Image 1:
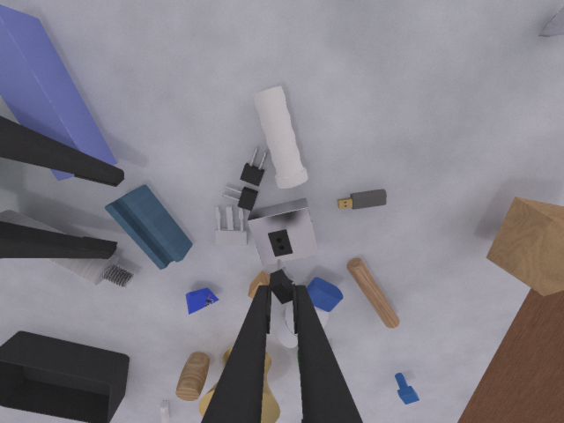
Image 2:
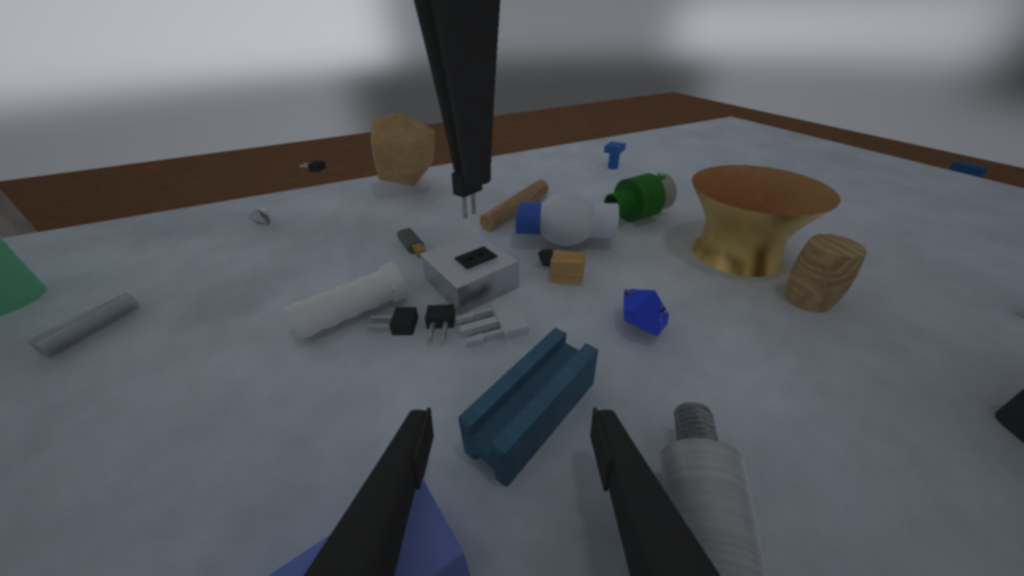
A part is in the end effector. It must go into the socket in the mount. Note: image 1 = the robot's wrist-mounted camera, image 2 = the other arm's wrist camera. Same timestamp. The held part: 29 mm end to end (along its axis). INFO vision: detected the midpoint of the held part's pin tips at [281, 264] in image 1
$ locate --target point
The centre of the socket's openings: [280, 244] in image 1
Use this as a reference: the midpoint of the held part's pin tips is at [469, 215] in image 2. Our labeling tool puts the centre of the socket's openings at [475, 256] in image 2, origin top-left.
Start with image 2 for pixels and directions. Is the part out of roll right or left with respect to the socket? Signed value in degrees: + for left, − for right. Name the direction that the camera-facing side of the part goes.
-14.0
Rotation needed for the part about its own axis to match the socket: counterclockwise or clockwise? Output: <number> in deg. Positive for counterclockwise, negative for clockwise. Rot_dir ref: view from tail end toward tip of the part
-14.0
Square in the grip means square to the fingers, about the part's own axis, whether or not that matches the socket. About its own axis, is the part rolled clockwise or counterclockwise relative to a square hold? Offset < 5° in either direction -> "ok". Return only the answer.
Counterclockwise
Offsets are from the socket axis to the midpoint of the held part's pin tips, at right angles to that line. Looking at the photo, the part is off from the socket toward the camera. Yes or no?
No
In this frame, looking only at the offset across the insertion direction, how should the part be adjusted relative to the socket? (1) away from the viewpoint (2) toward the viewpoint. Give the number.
2
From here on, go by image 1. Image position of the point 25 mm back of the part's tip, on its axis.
[281, 289]
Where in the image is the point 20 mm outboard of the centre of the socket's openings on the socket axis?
[280, 257]
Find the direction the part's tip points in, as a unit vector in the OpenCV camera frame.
[0.00, -0.45, 0.89]
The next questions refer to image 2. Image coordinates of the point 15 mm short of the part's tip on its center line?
[468, 193]
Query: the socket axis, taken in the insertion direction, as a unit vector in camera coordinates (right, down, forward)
[0.03, 0.80, 0.60]
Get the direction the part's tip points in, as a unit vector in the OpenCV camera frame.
[0.00, 0.82, 0.58]
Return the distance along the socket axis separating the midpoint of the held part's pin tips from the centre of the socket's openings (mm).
30.2 mm
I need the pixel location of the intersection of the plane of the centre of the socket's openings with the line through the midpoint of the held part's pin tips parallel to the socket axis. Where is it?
[473, 255]
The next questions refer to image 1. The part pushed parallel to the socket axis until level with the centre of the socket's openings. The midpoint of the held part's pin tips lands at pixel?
[282, 243]
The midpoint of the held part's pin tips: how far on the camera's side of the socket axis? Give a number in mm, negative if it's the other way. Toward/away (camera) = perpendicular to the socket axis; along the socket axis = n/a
1.0
